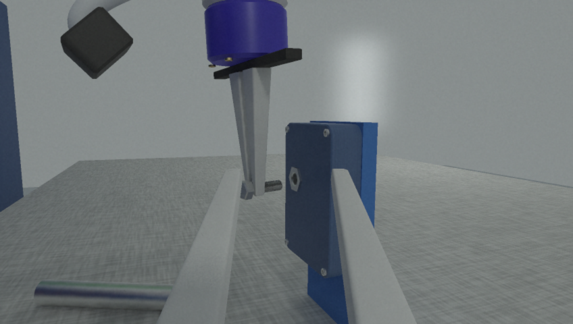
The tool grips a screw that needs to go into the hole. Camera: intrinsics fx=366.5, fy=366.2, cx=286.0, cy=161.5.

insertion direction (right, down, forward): [0.92, -0.04, 0.39]
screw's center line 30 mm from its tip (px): [246, 189]

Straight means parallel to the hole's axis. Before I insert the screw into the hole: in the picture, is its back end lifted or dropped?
Dropped
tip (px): [279, 185]
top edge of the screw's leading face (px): [279, 180]
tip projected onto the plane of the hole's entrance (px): [294, 183]
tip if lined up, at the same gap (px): [279, 180]
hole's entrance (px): [294, 179]

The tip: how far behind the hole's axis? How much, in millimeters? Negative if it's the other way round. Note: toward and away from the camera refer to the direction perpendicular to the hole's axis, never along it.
0.8

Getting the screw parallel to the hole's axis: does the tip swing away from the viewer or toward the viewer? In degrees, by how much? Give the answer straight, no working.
toward, 16°
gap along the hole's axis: 12.1 mm
